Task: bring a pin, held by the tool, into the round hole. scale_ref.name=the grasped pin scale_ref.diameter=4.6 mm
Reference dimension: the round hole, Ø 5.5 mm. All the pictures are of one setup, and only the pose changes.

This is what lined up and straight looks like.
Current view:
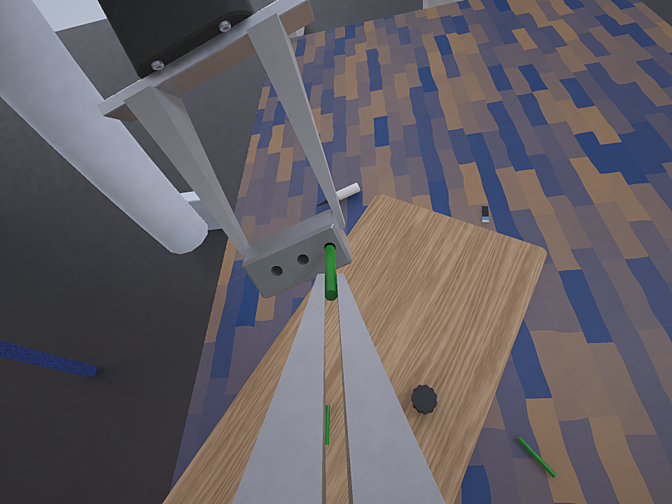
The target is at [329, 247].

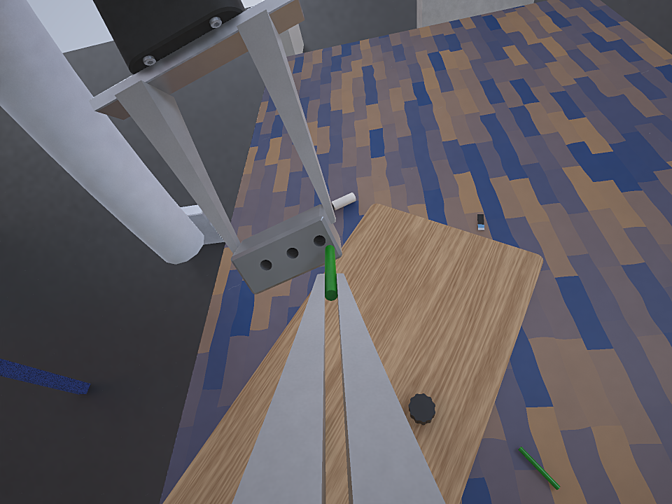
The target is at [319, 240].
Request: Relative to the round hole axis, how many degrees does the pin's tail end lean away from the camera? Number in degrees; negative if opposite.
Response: 2.8
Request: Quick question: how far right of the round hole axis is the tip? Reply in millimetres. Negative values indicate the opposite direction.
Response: 4.7
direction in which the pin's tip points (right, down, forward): [-0.04, -0.43, 0.90]

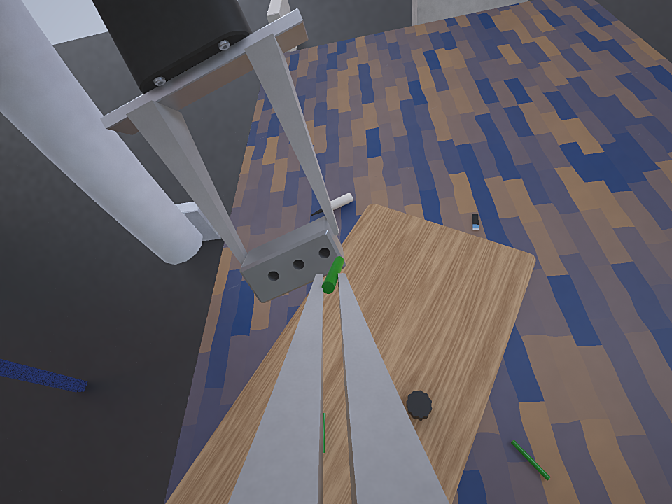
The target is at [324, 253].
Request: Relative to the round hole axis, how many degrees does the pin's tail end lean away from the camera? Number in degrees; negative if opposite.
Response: -11.9
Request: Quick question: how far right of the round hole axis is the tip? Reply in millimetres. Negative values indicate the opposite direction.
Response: 6.7
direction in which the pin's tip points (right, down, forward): [0.11, -0.21, 0.97]

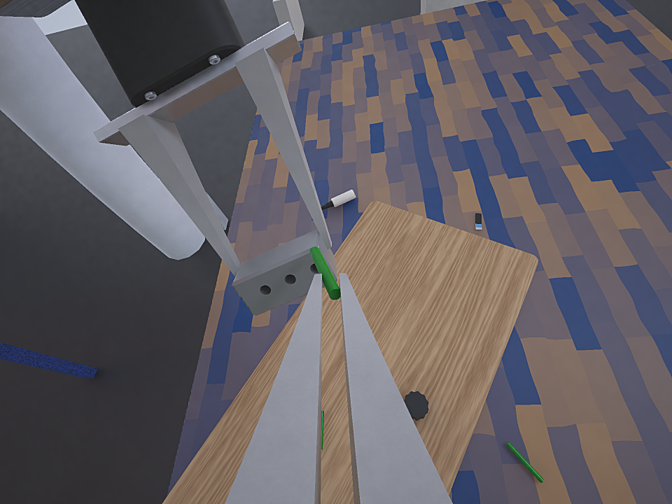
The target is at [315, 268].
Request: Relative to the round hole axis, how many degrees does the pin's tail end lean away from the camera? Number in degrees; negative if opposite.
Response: -1.9
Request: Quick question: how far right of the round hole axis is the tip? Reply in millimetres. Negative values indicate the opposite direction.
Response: -1.0
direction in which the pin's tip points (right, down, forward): [-0.26, -0.40, 0.88]
